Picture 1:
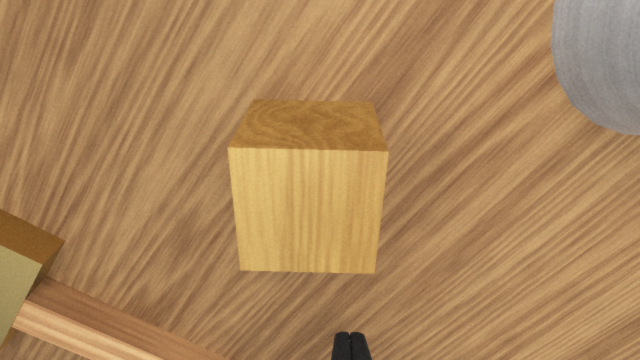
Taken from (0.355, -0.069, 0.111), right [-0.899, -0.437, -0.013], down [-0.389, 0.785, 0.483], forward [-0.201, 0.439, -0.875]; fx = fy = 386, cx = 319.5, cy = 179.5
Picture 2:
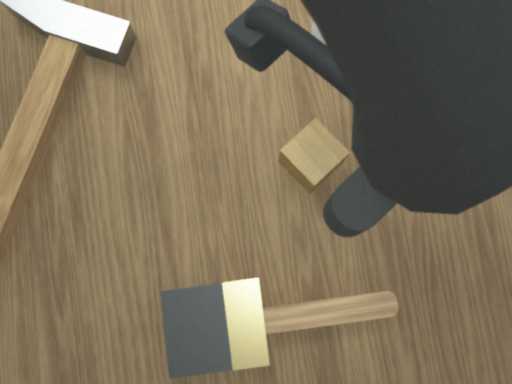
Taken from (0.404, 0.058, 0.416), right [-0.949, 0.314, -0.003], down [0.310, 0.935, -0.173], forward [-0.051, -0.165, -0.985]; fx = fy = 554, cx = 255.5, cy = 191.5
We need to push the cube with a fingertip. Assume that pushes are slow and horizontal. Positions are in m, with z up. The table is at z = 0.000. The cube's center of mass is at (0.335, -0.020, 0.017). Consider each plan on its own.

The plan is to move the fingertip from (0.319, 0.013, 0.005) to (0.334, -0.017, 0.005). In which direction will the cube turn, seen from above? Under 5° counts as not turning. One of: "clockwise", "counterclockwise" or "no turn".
no turn

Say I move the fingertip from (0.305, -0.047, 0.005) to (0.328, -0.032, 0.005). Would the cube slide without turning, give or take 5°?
No

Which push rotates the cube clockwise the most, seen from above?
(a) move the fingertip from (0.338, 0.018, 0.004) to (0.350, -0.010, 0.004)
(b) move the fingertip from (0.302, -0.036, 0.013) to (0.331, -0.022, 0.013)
(a)

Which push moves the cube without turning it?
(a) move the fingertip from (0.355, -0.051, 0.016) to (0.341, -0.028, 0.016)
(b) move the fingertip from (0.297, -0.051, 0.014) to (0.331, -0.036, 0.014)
(a)

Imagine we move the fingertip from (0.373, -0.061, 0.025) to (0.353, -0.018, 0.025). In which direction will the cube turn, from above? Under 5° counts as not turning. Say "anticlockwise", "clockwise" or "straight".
anticlockwise

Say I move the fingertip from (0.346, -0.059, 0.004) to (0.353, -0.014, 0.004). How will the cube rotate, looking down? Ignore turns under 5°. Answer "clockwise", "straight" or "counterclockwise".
counterclockwise

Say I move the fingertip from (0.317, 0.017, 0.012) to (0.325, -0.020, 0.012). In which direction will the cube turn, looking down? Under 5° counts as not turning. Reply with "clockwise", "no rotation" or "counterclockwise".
counterclockwise
